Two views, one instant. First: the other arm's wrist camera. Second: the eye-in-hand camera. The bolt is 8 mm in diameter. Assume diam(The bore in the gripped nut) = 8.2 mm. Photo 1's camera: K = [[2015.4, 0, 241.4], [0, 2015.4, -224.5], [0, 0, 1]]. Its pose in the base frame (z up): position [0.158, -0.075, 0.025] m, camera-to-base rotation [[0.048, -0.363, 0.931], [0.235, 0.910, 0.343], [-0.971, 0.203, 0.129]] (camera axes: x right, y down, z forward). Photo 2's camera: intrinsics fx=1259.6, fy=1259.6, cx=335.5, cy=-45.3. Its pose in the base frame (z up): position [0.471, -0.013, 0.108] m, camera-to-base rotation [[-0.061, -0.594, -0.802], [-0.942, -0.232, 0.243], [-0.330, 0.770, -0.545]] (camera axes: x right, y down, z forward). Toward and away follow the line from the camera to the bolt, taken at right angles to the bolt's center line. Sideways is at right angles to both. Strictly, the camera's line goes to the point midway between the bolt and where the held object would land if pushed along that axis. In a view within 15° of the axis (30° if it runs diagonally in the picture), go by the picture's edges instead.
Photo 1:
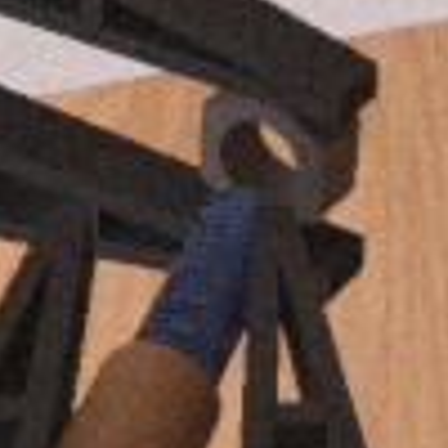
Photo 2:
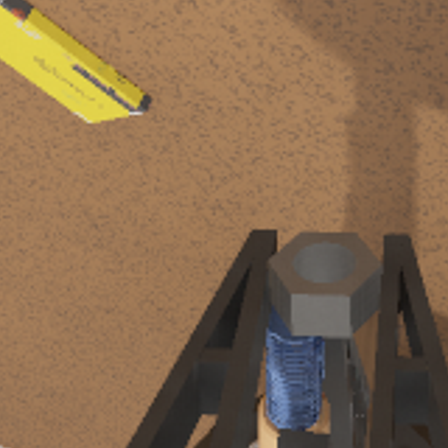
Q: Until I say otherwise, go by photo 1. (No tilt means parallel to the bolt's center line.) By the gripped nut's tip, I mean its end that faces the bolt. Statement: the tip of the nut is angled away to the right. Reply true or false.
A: false

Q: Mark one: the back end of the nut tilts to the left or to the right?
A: right

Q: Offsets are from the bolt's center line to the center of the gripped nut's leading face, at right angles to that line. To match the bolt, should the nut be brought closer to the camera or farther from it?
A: Farther

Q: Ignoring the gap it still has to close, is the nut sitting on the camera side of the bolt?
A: Yes
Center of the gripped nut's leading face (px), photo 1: [258, 163]
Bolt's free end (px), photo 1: [246, 222]
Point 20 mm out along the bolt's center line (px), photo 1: [308, 99]
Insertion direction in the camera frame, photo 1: [-0.30, 0.40, -0.86]
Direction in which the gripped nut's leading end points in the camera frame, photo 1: [-0.53, 0.30, -0.79]
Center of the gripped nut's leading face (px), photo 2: [325, 304]
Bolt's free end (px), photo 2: [295, 317]
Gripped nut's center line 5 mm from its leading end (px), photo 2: [325, 273]
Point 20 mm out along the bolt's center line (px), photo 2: [296, 220]
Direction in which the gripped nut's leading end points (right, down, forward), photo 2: [0.02, 0.91, 0.41]
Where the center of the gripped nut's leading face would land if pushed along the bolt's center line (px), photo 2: [325, 320]
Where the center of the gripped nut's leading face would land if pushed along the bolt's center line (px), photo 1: [246, 185]

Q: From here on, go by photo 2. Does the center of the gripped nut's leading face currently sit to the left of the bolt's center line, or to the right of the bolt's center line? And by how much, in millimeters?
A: 4.0 mm right
